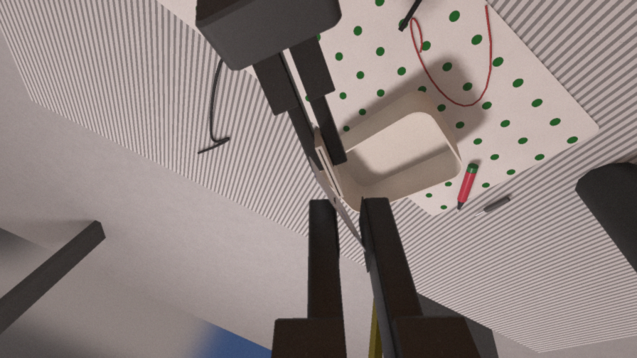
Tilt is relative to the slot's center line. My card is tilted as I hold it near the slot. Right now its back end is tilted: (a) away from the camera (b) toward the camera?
b

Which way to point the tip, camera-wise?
Toward the camera.

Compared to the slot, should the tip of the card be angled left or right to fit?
Right.

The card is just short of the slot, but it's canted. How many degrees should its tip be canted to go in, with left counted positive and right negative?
-5°

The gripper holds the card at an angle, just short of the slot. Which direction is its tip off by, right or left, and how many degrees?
Left, 5 degrees

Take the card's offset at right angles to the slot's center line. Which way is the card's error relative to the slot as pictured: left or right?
Left

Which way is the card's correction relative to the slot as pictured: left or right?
Right

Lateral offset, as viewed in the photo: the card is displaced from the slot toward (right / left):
Left

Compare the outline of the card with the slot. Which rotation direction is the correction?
Clockwise

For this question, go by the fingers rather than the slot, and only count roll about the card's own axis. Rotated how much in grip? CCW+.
+32°

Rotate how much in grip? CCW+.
-32°

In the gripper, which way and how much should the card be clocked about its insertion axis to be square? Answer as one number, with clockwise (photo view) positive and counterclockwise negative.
32°

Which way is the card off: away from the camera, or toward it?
toward

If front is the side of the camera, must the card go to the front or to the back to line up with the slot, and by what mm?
To the back, 3 mm.

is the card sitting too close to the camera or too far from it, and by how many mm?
too close to the camera, 3 mm
